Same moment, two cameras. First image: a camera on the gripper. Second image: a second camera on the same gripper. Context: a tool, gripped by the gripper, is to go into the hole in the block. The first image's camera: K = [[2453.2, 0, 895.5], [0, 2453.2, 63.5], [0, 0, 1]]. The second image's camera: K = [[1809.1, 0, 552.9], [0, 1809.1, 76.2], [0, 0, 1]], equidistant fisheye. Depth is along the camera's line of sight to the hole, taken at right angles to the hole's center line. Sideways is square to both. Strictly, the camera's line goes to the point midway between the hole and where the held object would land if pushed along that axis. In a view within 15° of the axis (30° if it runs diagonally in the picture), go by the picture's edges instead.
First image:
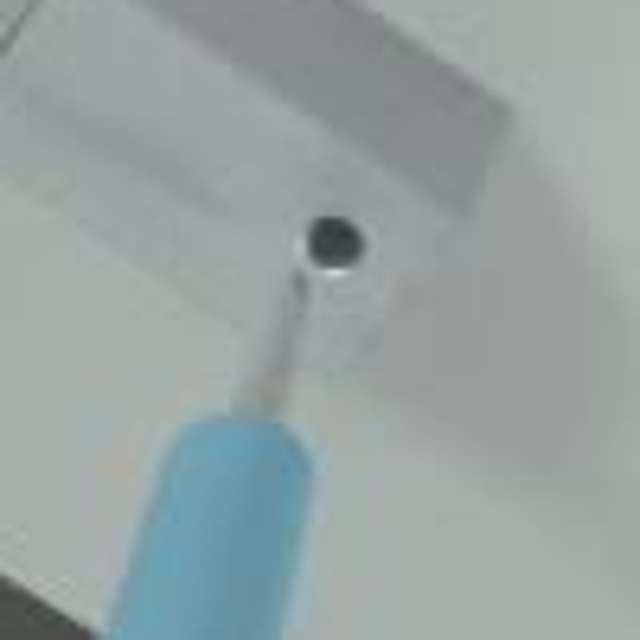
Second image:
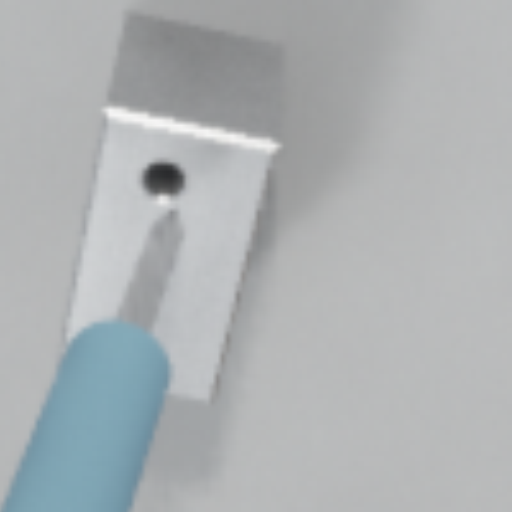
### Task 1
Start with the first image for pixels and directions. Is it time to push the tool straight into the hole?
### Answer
No. Tilt the tool's rear end 6° left and 6° to the far side, pivoting on its tip. Shift the tool 2 mm right and 2 mm to the near side. Then slide it straight in.
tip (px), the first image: (296, 269)
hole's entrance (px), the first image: (331, 245)
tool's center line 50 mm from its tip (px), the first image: (213, 567)
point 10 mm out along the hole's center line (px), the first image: (303, 296)
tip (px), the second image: (175, 210)
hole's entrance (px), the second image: (163, 182)
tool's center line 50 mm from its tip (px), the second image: (94, 430)
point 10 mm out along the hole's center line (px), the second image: (157, 226)
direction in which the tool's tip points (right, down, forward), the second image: [-0.02, -0.37, 0.93]
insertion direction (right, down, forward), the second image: [-0.10, -0.48, 0.87]
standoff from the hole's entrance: 3 mm
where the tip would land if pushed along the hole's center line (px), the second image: (177, 194)
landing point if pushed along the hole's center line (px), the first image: (306, 252)
